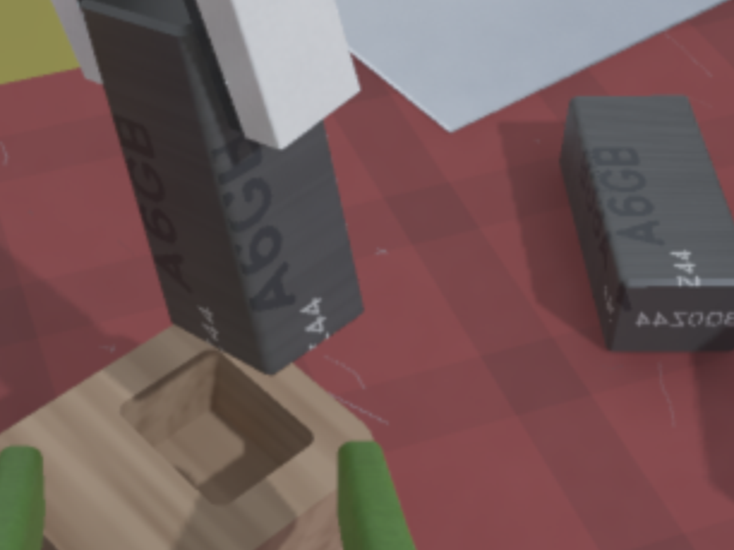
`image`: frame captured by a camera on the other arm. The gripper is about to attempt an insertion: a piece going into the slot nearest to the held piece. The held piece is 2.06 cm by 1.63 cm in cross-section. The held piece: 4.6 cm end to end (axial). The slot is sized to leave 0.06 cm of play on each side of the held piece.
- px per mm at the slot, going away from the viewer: 5.9
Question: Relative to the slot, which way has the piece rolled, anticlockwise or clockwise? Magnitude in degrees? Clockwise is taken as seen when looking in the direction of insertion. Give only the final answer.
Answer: 0°
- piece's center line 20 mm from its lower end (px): (232, 182)
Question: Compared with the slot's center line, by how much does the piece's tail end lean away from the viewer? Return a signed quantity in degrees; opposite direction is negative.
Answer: 13
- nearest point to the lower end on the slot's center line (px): (212, 322)
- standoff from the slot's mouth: 20 mm
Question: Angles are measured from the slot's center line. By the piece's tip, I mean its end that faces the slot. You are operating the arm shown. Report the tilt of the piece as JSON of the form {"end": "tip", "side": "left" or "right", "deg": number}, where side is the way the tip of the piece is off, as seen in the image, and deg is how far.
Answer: {"end": "tip", "side": "right", "deg": 12}
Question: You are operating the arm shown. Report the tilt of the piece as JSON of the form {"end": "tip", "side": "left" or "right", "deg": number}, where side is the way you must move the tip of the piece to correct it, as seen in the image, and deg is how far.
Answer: {"end": "tip", "side": "left", "deg": 12}
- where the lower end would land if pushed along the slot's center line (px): (266, 421)
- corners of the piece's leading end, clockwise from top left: (175, 324), (262, 268), (361, 315), (271, 377)
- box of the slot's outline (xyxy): [113, 344, 320, 511]
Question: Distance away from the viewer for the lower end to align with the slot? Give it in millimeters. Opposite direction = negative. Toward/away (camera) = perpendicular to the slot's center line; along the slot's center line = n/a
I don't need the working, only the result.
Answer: 0
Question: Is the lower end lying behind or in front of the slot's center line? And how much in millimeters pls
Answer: 0 mm
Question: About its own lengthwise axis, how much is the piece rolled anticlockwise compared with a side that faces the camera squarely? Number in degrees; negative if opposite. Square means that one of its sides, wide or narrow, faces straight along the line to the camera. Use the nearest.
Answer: 33
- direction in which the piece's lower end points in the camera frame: [0.23, 0.87, 0.44]
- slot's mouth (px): (215, 423)
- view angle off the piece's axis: 57°
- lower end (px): (266, 319)
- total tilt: 17°
